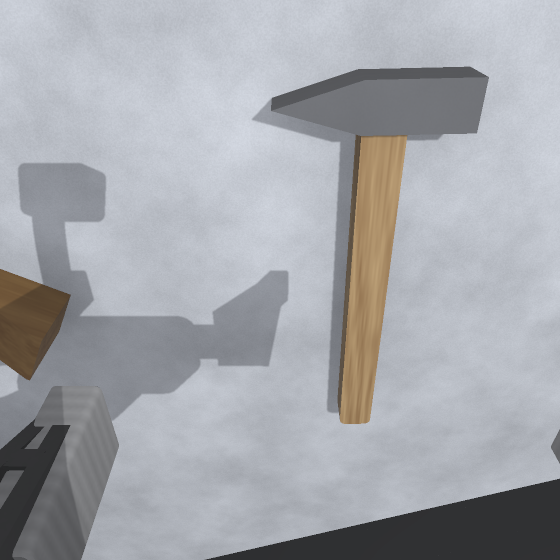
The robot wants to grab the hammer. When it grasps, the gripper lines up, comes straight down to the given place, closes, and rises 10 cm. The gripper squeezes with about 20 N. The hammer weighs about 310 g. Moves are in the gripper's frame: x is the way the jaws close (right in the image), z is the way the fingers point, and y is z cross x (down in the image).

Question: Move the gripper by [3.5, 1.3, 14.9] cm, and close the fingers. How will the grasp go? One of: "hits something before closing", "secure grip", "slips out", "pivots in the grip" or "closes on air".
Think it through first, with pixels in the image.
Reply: Open fingertips: [280, 190] and [475, 189]
Their height above the table: 0.7 cm
Way in: clear.
The fingers overlap it by 1.0 cm from their tips.
Width at the pads: 2.0 cm
Once gripped, the pads press on it head-on.
Weight: about 310 g
Center of mass: [387, 133], 2.9 cm horizontally from the middle of where it's gripped
The pads can hold that.
Answer: secure grip
